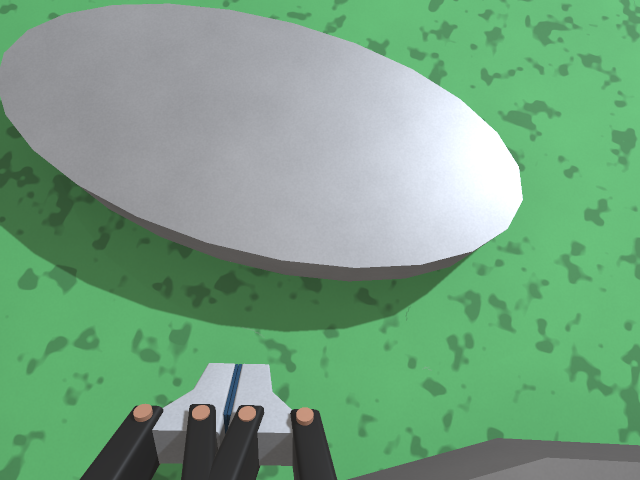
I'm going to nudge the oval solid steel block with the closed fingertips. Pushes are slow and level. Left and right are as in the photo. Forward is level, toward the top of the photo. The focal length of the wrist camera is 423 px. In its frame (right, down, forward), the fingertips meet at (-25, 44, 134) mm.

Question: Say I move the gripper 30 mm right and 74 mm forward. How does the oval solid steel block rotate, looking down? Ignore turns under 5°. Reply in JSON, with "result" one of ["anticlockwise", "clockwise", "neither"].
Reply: {"result": "anticlockwise"}

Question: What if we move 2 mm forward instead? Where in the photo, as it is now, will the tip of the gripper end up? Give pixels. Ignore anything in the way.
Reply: (240, 373)

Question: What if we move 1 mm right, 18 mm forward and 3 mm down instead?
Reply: (246, 321)

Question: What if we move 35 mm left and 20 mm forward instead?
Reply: (135, 314)
